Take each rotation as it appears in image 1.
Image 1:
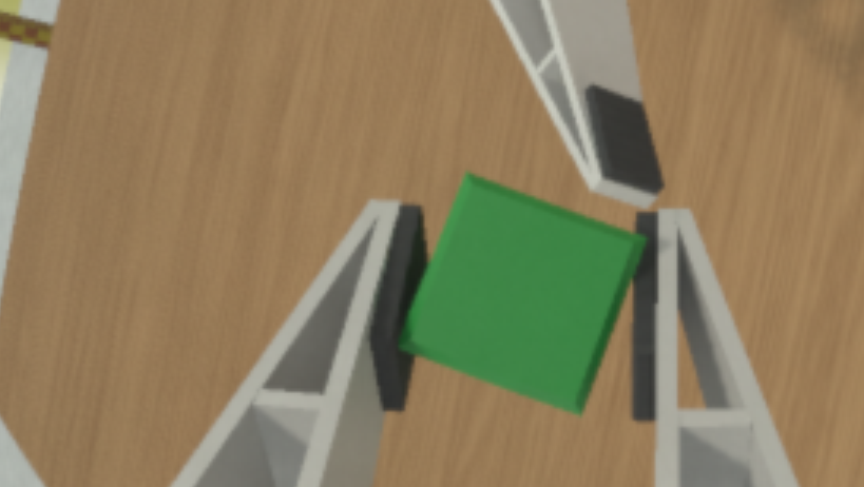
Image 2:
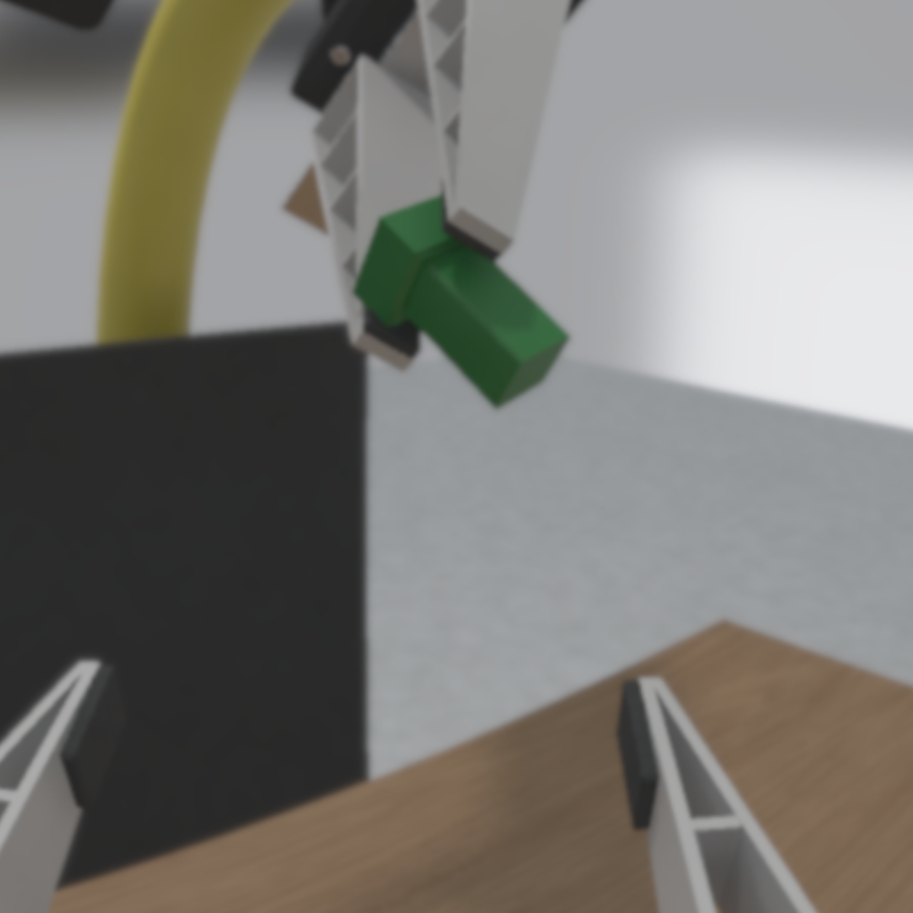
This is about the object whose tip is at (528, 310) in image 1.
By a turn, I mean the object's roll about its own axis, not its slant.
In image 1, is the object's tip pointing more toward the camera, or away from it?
away
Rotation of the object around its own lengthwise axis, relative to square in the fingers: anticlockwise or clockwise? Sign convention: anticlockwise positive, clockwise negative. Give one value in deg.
-19
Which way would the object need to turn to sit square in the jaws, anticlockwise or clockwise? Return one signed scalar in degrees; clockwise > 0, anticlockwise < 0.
-19
